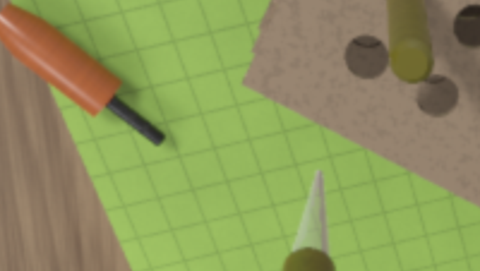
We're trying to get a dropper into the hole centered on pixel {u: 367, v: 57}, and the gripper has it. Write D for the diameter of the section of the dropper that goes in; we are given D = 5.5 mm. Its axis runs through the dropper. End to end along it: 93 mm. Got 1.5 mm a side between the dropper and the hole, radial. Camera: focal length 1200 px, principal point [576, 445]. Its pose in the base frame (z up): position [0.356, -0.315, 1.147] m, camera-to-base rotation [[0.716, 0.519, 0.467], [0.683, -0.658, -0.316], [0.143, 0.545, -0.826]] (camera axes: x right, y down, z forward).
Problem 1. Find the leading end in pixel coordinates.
[319, 173]
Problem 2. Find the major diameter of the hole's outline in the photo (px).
46 px
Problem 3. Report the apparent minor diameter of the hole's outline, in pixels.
43 px
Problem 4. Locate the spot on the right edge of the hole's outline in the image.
[389, 60]
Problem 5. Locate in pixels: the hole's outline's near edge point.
[368, 35]
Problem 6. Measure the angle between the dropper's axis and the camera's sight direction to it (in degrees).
17°
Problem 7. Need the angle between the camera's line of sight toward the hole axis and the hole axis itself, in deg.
15°
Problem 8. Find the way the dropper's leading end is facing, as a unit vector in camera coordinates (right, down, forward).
[-0.15, -0.49, 0.86]
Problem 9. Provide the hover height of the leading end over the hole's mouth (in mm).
54 mm
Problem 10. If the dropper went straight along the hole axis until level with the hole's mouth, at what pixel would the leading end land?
[329, 73]
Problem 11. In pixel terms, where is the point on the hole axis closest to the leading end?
[366, 154]
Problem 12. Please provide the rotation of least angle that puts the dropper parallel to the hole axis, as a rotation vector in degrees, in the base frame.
[3, 2, 0]
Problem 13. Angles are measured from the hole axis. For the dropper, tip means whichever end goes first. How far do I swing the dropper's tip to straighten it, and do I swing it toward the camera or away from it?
4°, toward the camera
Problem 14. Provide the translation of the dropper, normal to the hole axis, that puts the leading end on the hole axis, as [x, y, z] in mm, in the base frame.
[3.6, 7.1, 0.0]
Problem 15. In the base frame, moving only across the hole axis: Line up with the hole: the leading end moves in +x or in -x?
+x
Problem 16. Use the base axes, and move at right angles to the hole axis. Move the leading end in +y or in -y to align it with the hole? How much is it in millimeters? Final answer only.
+y, 7 mm
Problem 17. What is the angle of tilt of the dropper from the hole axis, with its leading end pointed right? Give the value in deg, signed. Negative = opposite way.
0
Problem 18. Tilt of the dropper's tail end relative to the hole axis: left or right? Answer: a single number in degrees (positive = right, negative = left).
0
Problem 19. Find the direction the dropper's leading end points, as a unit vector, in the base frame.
[0.04, -0.05, -1.00]
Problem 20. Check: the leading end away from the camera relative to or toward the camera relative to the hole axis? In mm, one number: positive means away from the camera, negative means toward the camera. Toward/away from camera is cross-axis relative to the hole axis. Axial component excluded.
4
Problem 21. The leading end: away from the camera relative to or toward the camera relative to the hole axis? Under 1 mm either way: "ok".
Away
